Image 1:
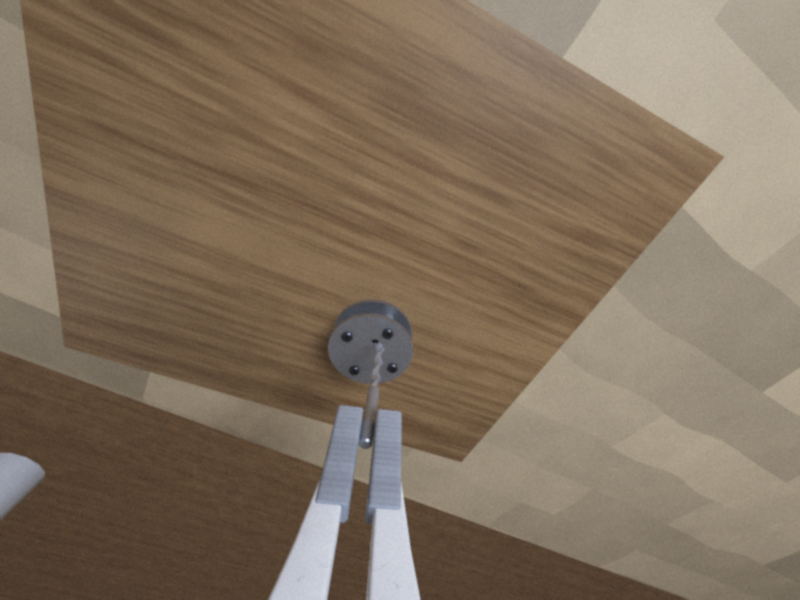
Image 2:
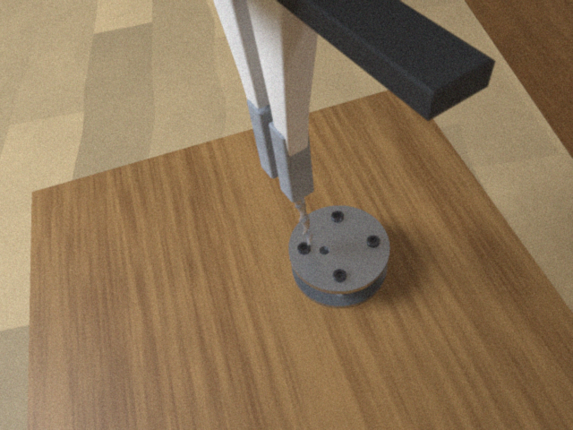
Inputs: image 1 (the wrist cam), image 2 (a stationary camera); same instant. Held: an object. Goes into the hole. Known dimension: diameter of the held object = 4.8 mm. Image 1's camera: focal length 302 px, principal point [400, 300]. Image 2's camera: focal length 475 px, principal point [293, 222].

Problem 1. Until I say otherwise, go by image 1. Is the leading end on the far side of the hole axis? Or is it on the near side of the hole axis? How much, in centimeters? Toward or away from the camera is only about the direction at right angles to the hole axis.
Near side, 0.56 cm
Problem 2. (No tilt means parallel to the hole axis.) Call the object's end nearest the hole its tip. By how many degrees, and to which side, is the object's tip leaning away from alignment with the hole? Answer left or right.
2 degrees, right
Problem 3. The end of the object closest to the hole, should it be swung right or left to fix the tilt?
It should be swung left.
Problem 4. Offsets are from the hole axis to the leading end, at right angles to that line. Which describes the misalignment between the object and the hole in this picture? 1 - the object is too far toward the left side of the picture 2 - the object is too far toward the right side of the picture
2
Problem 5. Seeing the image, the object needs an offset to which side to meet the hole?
The left
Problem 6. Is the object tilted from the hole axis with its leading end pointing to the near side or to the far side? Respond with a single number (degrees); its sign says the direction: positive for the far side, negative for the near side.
6
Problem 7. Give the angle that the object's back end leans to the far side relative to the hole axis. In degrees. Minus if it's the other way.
-6
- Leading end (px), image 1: [380, 345]
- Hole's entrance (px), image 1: [374, 342]
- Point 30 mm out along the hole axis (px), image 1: [369, 379]
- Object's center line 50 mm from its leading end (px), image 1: [369, 414]
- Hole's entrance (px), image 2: [324, 250]
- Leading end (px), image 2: [309, 240]
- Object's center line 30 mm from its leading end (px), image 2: [300, 207]
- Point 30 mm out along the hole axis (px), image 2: [321, 214]
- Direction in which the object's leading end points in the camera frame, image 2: [0.15, 0.50, 0.85]
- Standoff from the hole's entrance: 0.96 cm
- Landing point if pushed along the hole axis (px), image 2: [311, 251]
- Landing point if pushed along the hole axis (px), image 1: [381, 335]
